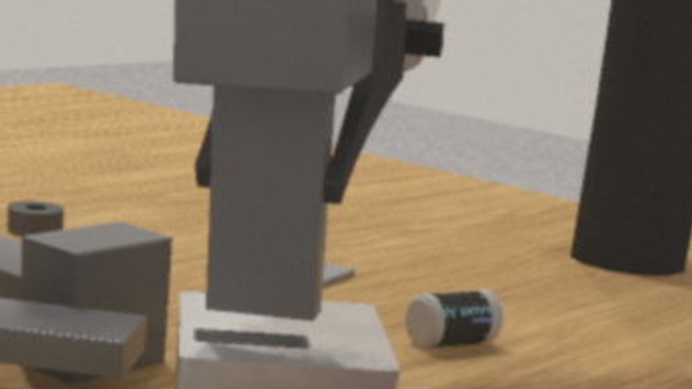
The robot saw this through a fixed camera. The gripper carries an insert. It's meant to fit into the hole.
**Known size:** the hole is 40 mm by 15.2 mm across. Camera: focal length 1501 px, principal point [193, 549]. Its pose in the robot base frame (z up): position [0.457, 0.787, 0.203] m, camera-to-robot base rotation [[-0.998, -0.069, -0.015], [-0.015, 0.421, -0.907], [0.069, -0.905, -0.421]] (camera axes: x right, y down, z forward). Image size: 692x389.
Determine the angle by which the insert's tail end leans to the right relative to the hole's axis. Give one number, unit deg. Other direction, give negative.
-2
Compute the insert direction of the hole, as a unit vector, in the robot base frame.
[0.00, 0.00, -1.00]
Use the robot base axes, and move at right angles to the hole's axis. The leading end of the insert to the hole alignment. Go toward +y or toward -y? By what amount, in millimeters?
Unclear from this view: probably between 11.0 mm -y and 0.0 mm. A closer look or another angle would help.
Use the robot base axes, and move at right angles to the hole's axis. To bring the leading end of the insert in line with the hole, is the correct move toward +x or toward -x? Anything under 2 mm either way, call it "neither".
+x
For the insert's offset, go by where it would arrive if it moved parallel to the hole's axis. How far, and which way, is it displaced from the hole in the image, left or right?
3.2 mm right
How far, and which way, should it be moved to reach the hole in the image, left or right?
3.2 mm left
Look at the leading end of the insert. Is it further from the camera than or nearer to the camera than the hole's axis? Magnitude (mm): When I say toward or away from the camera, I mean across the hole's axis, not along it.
Can't tell exactly from this view: probably between 13.0 mm nearer and 2.0 mm nearer. A closer look or another angle would help.
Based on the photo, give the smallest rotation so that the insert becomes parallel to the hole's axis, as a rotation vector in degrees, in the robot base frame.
[0, -2, 0]
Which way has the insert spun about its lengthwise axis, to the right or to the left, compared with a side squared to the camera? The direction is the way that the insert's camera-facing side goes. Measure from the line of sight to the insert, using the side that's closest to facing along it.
Left
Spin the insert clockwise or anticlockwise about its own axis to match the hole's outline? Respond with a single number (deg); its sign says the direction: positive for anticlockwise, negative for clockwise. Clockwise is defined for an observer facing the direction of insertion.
16
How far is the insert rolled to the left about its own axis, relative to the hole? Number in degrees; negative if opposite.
16
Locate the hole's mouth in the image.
[251, 338]
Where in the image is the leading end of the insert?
[263, 310]
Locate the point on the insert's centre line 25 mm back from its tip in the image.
[267, 240]
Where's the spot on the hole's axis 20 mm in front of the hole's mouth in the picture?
[256, 284]
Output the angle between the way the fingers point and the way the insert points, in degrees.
59
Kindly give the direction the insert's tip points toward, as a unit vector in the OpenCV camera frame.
[-0.03, 0.91, 0.42]
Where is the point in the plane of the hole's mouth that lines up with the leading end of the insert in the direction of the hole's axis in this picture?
[260, 343]
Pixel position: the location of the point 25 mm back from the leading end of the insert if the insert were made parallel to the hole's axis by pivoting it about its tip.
[269, 240]
